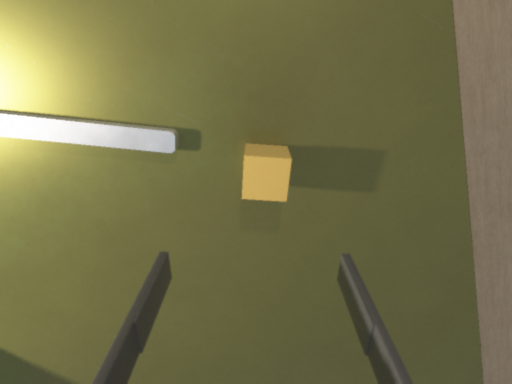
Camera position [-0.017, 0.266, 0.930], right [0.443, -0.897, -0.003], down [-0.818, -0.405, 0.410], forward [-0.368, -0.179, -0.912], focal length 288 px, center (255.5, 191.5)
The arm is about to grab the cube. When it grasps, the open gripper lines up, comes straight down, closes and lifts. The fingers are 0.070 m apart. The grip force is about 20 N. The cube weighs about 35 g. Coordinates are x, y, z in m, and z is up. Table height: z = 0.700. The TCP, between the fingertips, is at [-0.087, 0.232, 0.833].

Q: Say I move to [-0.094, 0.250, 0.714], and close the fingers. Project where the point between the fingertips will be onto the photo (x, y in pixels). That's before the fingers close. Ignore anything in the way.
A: [231, 167]

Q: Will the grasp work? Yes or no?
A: No
